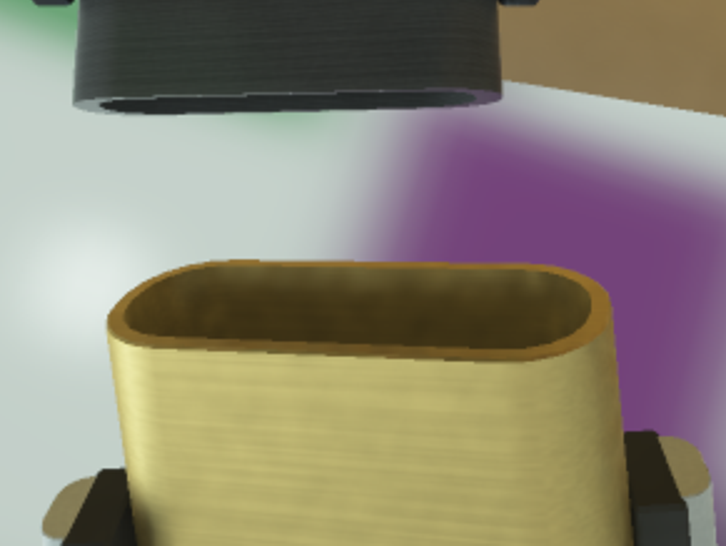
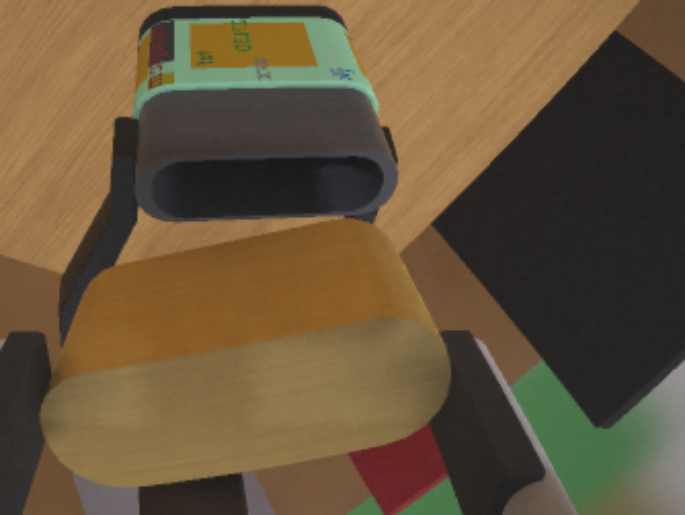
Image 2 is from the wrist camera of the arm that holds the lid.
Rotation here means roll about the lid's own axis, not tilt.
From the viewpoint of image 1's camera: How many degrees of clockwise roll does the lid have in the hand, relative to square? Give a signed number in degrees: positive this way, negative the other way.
13
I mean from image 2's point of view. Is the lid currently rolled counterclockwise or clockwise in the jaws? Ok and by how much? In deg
13 degrees counterclockwise
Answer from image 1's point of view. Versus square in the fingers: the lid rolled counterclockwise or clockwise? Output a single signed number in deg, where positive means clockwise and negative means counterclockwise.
13
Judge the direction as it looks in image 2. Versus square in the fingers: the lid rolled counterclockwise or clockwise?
Counterclockwise
